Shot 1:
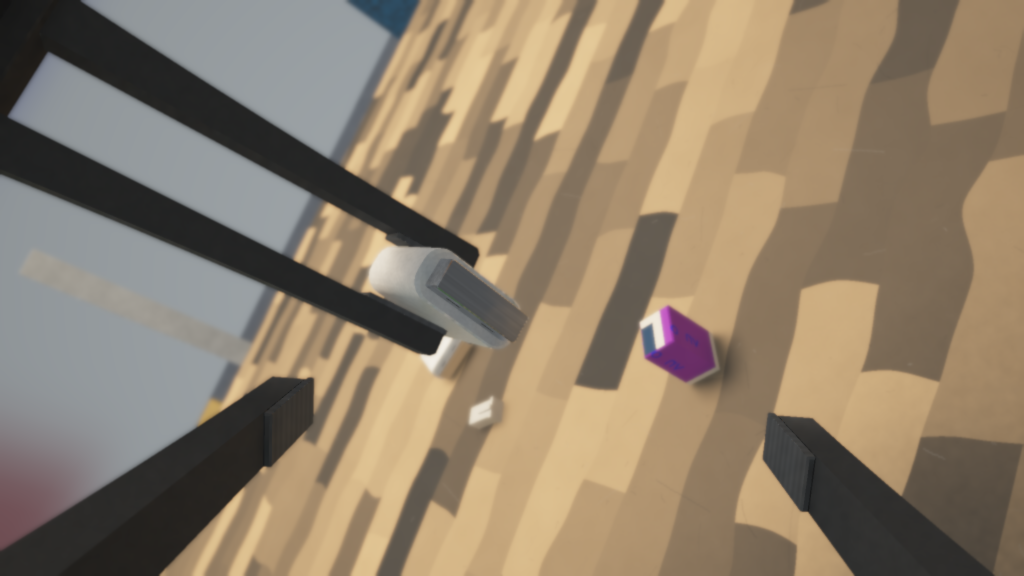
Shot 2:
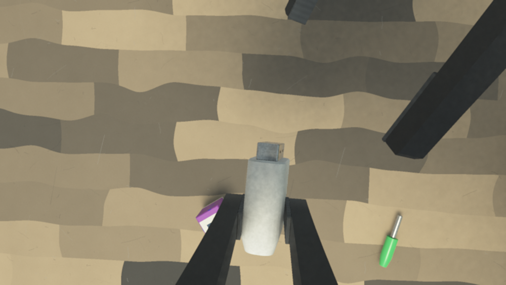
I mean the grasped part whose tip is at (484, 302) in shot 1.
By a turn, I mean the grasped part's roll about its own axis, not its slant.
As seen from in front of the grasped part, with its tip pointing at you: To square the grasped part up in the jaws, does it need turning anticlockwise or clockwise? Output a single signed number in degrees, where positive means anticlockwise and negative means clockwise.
6
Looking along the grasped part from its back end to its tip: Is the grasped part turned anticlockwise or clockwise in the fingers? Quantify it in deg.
Anticlockwise, 6 degrees
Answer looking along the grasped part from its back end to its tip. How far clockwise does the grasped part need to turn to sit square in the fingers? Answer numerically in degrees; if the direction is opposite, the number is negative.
6
